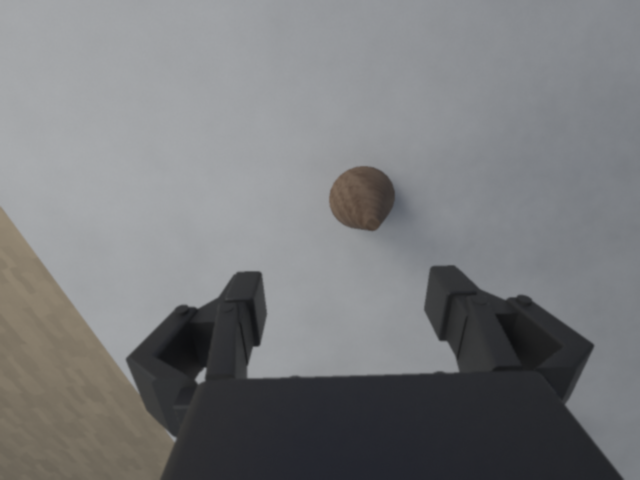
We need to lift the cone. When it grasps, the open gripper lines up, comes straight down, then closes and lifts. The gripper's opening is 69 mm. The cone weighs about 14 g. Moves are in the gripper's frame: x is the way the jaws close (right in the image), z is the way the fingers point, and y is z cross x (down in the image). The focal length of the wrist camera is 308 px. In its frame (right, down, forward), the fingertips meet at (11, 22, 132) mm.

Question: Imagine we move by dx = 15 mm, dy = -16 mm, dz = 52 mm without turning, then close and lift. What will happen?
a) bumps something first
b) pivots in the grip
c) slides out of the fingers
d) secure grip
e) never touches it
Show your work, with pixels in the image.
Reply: Open fingertips: (302, 214) and (426, 210)
Their height above the table: 26 mm
Way in: clear.
The fingers overlap it by 16 mm from their tips.
Width at the pads: 19 mm
Once gripped, the pads press on it about 25° from head-on.
Weight: about 14 g
Center of mass: (364, 205), 0 mm horizontally from the middle of where it's gripped
The pads can hold that.
Answer: d

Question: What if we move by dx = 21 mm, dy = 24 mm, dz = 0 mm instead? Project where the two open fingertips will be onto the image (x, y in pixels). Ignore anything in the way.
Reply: (315, 336) and (464, 331)

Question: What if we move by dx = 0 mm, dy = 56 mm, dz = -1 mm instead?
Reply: (276, 386) and (413, 383)
